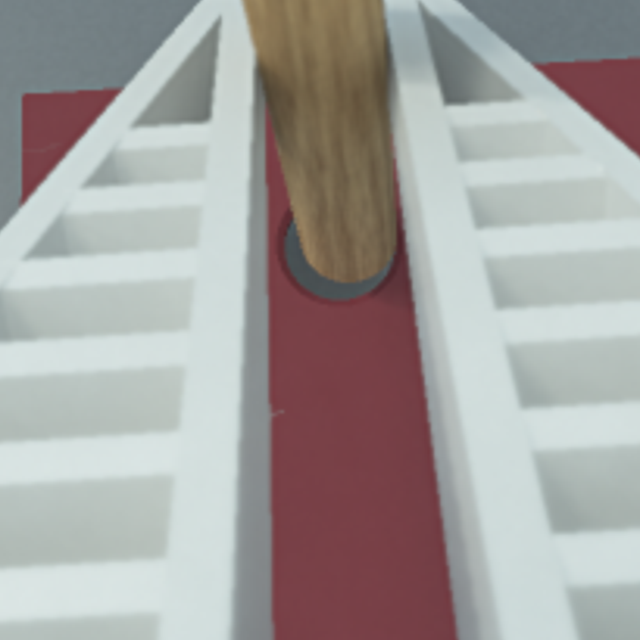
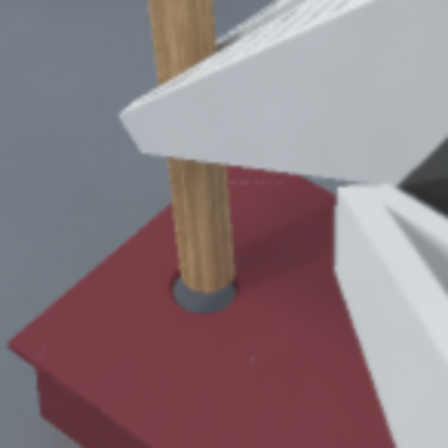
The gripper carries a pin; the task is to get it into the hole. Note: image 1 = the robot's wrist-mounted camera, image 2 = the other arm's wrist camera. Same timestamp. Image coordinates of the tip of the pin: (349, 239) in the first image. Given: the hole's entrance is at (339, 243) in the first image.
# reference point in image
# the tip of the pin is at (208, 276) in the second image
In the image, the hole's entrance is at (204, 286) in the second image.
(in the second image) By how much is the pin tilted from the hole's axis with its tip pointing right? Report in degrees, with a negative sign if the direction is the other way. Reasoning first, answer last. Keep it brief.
Tip at (208, 276)
50 mm back along its center line: (181, 10)
If it were straight, that would be at (220, 19)
The difference has a component of 39.0 px left
At about 7.92 px/mm, that's 39.0 / 7.92 = 4.9 mm
Its top leans asin(4.9 / 50) = 6° that way, so its tip points right
So: 6
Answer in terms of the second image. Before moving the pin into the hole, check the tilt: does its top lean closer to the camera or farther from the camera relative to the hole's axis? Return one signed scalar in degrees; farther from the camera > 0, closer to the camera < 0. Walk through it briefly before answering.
If it were straight, the pin would be seen about 41° from end-on
It's seen about 43° from end-on
Its top leans 43 - 41 = 2° farther from the camera, so its tip points closer to the camera
So: 2
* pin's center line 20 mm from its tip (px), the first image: (336, 156)
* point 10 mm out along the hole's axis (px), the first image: (337, 218)
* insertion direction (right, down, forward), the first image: [0.05, 0.31, 0.95]
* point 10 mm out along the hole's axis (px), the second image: (206, 242)
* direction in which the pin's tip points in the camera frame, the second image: [0.16, 0.67, 0.72]
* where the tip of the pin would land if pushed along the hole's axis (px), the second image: (207, 283)
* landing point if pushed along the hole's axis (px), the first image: (349, 243)
